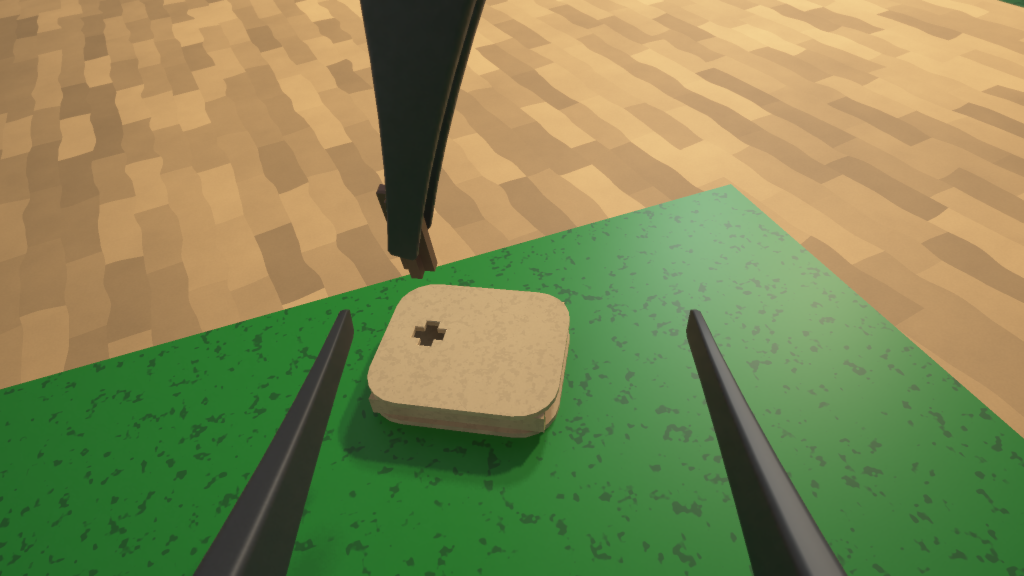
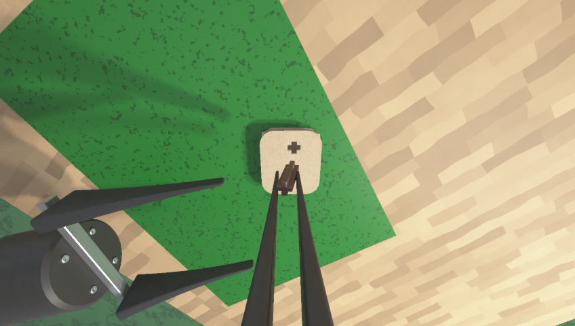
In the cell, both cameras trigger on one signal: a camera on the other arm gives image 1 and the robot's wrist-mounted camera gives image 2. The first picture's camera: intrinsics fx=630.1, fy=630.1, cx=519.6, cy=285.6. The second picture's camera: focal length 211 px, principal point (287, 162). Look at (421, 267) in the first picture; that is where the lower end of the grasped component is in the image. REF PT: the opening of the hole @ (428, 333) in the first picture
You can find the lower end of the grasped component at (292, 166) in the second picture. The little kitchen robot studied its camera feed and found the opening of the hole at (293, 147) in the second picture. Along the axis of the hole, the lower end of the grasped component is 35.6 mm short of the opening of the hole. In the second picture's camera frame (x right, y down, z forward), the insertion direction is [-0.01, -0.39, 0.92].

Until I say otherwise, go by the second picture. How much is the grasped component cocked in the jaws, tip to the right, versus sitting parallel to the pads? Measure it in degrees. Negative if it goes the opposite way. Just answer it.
10
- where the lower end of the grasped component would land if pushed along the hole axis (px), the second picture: (291, 151)
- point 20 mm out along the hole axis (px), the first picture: (420, 295)

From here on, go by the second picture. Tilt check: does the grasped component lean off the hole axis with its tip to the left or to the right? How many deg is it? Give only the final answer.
11° right

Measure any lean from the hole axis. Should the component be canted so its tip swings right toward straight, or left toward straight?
Left
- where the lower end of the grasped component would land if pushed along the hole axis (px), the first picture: (436, 338)
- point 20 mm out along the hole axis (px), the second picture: (294, 155)

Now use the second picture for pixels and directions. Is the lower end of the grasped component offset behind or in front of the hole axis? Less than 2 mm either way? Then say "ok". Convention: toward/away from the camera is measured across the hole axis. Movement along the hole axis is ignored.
behind

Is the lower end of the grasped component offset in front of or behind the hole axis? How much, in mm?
3 mm behind
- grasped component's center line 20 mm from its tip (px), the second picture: (288, 177)

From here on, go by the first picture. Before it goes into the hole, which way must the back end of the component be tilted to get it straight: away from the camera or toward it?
The back end must be tilted 10° away from the camera.

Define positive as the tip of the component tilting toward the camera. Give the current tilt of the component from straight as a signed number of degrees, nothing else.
-10
